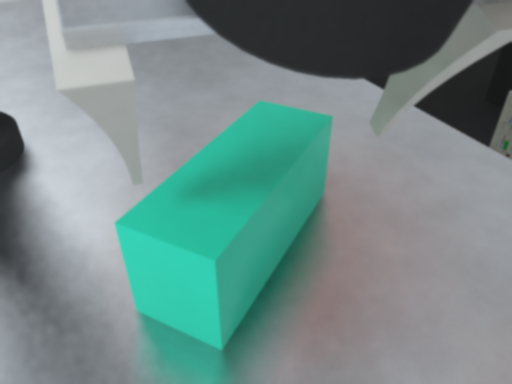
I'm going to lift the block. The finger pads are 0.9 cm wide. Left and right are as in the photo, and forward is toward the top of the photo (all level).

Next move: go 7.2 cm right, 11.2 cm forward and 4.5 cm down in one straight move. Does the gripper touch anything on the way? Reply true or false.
true
